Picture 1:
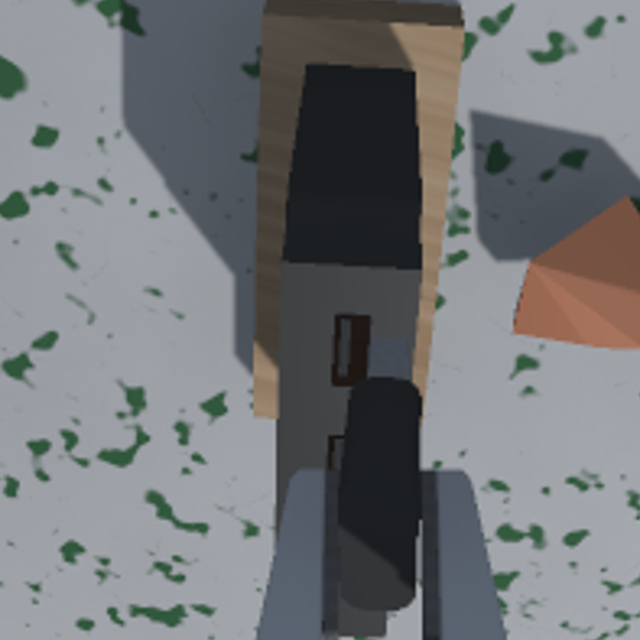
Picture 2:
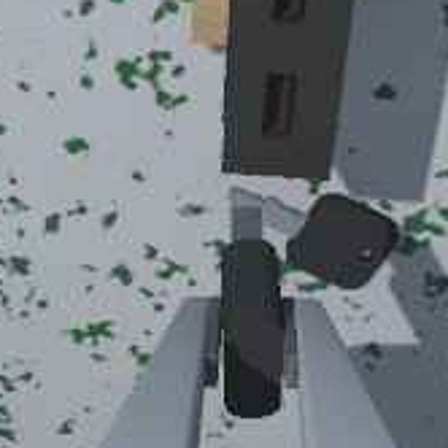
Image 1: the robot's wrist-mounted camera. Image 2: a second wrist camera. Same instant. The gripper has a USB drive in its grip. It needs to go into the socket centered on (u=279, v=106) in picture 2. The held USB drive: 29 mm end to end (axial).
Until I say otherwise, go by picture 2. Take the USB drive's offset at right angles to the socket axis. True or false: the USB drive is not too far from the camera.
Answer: False

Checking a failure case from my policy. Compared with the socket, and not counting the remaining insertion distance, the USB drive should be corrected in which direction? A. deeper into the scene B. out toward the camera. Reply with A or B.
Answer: B

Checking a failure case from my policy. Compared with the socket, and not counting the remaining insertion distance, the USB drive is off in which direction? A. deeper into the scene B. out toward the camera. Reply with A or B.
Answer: A

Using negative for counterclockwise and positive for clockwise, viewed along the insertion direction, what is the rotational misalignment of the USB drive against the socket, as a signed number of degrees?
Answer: -3.8°

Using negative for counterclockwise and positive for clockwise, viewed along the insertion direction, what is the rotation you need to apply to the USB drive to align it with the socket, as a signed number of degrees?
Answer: +3.8°

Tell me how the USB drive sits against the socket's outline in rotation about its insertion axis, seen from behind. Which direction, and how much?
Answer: Counterclockwise, 3.8 degrees

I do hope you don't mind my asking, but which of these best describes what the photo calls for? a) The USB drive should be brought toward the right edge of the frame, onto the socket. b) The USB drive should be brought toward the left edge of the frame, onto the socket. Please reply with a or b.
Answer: a

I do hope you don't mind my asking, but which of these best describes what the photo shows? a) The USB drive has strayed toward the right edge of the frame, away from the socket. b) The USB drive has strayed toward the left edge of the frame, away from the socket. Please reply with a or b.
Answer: b

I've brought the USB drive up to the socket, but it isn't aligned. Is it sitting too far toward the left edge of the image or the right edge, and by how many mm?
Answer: The left edge, 5 mm

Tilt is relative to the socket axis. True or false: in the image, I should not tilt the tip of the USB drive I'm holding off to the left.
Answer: True
